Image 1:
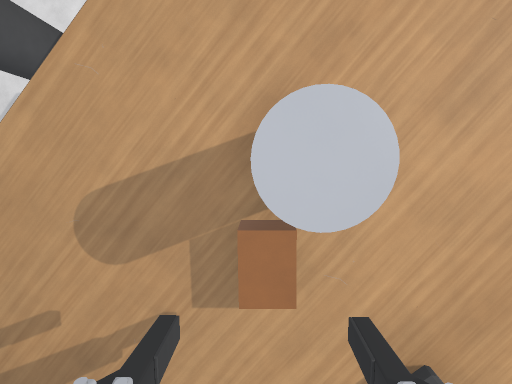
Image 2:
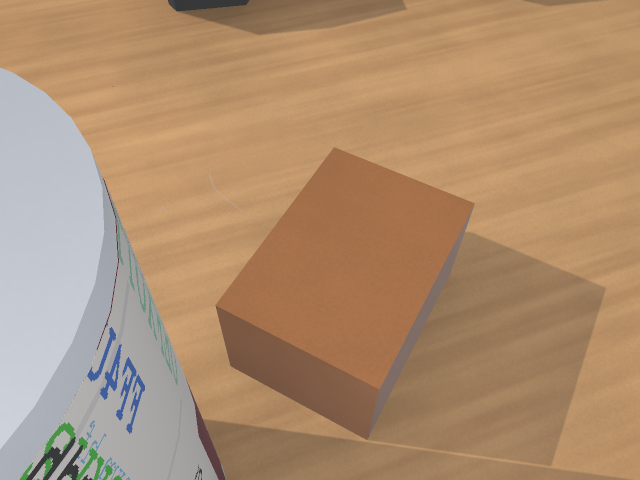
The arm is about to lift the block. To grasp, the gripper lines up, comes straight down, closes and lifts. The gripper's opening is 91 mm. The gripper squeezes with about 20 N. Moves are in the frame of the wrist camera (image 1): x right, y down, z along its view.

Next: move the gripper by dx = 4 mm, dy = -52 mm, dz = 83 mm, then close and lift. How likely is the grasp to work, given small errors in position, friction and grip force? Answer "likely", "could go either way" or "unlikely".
could go either way

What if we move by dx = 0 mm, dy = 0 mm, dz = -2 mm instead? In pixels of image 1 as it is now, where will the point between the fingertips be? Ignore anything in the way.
(263, 329)
